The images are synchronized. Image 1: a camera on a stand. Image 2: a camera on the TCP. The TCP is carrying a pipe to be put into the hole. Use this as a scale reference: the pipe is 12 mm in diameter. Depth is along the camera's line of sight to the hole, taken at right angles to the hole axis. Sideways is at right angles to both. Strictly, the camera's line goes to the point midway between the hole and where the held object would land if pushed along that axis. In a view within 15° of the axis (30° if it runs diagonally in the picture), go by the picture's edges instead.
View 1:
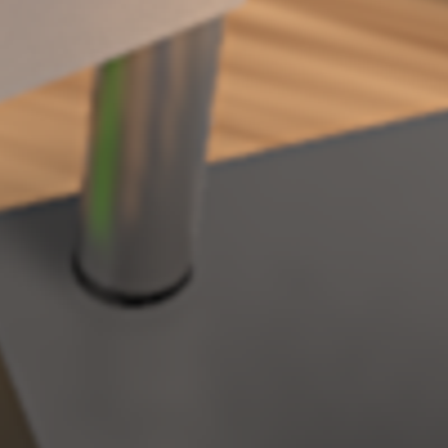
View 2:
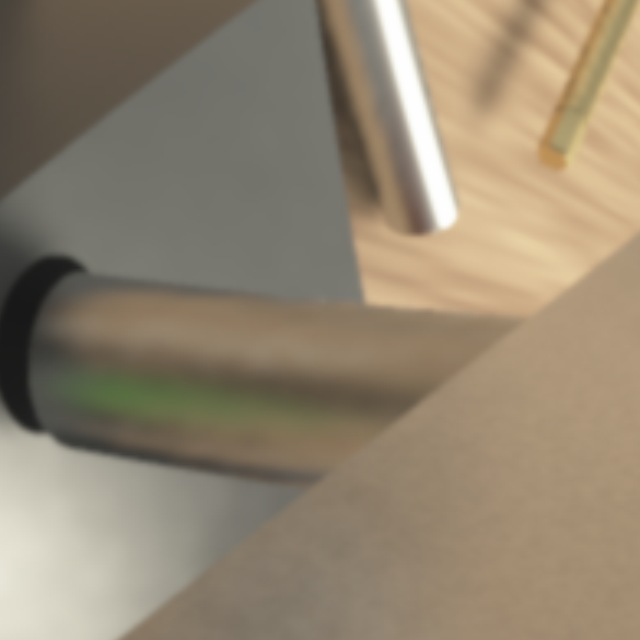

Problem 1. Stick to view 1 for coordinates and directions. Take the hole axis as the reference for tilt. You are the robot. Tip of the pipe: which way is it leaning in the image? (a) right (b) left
b
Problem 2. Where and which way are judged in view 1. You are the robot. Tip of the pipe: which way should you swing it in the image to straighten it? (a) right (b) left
a
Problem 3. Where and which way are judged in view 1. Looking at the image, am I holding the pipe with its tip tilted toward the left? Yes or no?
Yes
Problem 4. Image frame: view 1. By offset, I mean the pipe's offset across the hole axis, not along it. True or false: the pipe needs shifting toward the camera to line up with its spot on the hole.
False
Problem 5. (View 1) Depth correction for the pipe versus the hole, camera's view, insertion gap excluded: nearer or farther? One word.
farther
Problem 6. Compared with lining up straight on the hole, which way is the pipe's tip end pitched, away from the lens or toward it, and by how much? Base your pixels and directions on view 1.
Toward the lens, 2.7°
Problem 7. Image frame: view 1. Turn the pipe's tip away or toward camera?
away
